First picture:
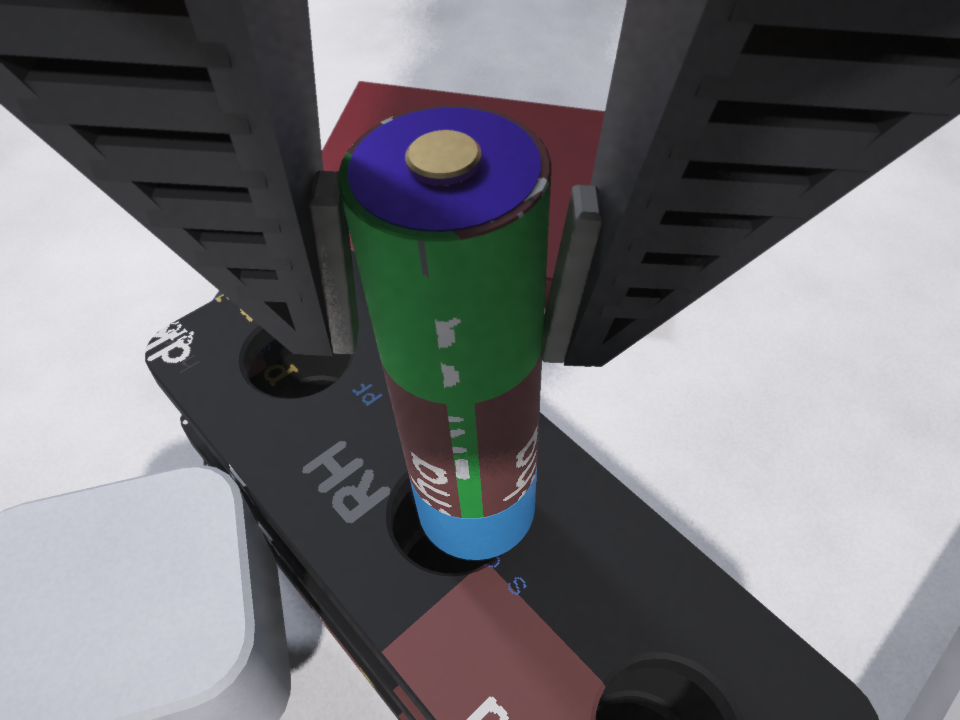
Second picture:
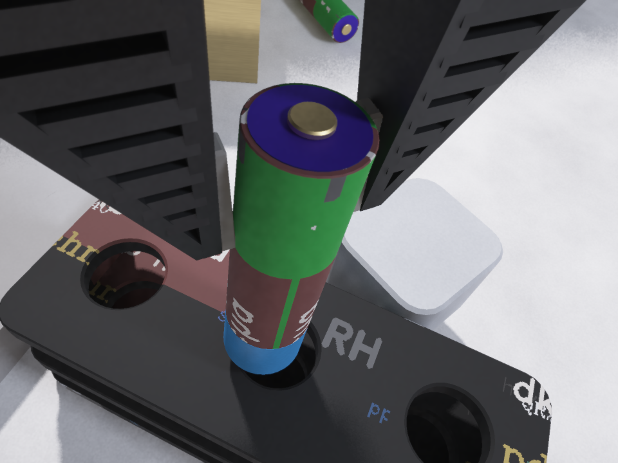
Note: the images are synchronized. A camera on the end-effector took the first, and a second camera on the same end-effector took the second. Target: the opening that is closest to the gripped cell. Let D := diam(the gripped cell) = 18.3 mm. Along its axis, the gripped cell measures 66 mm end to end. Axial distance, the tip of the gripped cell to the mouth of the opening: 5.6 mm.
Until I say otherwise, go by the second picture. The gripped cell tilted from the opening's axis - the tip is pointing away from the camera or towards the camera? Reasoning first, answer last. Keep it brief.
If it were straight, the gripped cell would be seen about 23° from end-on
It's seen about 25° from end-on
Its tail end leans 25 - 23 = 2° away from the camera, so its tip points towards the camera
Answer: towards
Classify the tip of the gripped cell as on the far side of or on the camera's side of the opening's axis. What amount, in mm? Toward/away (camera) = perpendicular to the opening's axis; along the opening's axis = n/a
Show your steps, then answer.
The second picture: tip at (262, 337), opening at (278, 346)
The first picture: tip at (476, 504), opening at (452, 511)
Let g be the gap along the axis, d the offset away from the second picture's camera, and s the offset to the right in the second picture
s ≈ -4.1 mm
In the second picture it looks 1.4 mm out along the axis: 0.37 g + 0.93 d + 0.04 s = 1.4
In the first picture it looks 1.0 mm out along the axis: 0.44 g - 0.77 d + 0.46 s = 1.0
Solving: g = 5.6 mm, d = -0.5 mm
Answer: camera's side, 0.5 mm
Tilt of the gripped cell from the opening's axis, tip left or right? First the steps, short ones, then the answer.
Tip at (262, 337)
50 mm back along its center line: (293, 200)
If it were straight, that would be at (277, 206)
The difference has a component of 15.4 px right
At about 6.58 px/mm, that's 15.4 / 6.58 = 2.3 mm
Its tail end leans asin(2.3 / 50) = 3° that way, so its tip points left
Answer: left
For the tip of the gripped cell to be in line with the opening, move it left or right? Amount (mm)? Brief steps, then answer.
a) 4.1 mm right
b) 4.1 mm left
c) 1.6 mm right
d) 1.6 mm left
Tip at (262, 337), opening at (278, 346)
Gap along the axis ≈ 5.6 mm
Pushed straight in, it lands at (261, 346)
Its miss has a component of 16.5 px left
Scale that way ≈ 4.04 px/mm
Offset = 16.5 / 4.04 = 4.1 mm
Answer: a
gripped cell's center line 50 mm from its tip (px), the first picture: (455, 284)
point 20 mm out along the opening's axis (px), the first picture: (451, 448)
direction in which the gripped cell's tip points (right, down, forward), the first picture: [0.04, 0.61, 0.79]
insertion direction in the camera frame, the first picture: [-0.02, 0.61, 0.79]
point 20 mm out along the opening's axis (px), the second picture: (284, 310)
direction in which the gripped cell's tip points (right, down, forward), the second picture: [-0.17, 0.60, 0.78]
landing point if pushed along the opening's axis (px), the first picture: (475, 520)
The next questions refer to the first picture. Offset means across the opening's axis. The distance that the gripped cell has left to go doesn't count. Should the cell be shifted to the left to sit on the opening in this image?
Yes
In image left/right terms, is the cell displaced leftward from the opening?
No
